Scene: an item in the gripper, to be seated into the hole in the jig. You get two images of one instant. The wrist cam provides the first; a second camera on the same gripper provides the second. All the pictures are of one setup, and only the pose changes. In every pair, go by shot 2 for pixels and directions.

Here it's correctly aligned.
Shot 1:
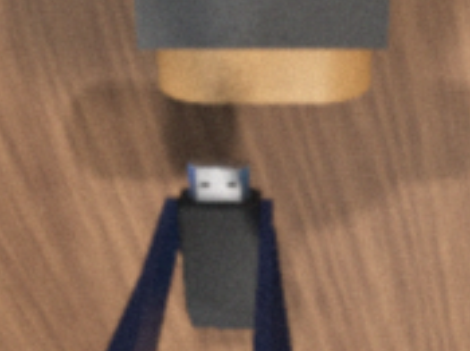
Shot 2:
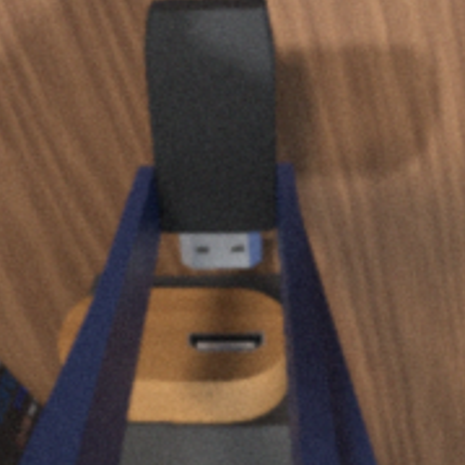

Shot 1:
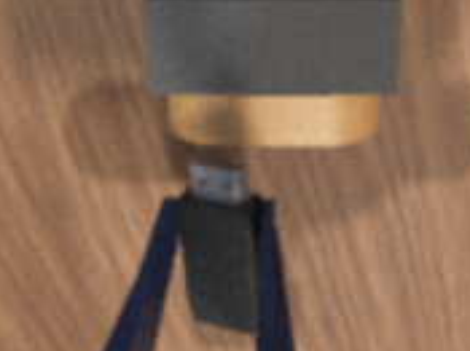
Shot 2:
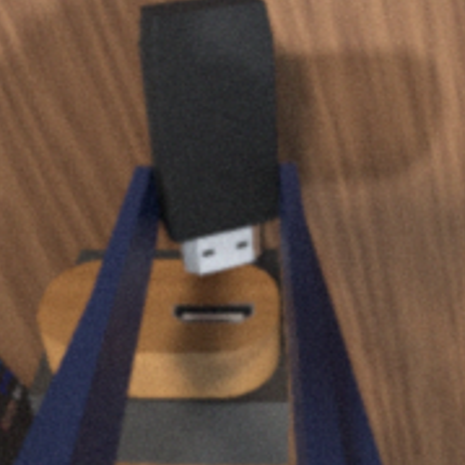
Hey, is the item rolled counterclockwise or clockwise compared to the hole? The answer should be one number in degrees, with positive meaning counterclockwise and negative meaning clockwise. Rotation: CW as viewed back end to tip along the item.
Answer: +20.3
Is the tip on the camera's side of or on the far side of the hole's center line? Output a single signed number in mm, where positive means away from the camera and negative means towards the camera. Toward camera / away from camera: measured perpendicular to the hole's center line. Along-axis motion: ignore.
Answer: +1.4
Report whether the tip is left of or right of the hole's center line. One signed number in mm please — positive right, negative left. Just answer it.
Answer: +2.4

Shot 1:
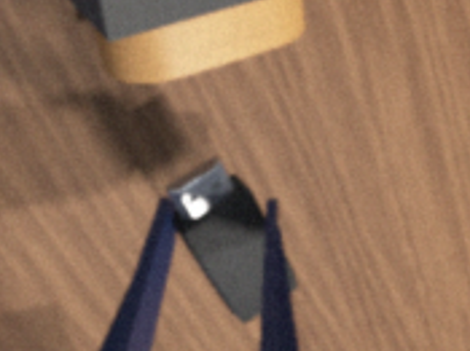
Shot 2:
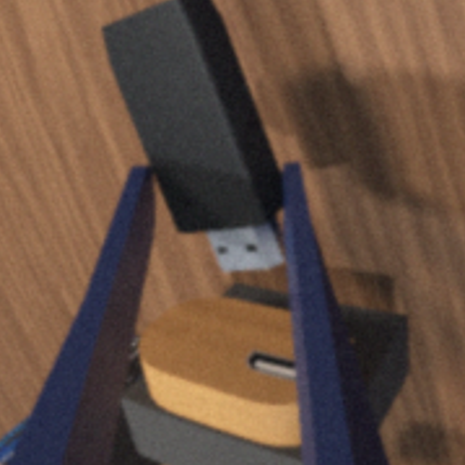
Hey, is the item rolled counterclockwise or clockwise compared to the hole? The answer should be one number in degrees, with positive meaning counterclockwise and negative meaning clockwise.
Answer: +0.4
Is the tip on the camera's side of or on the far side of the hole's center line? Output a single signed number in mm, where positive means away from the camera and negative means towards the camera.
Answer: -3.1
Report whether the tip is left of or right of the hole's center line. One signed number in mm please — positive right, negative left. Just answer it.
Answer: -2.3
